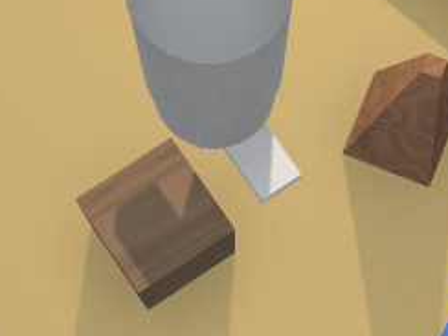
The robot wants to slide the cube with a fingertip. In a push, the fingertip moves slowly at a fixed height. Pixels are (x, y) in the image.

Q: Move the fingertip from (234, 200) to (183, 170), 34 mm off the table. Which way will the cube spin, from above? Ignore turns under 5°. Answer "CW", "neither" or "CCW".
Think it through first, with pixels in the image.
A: In the image, it goes mostly left.
The center of mass is at (159, 227).
The push's line passes above the center of mass.
Pushing left, above the center of mass, turns it counterclockwise.
Answer: CCW
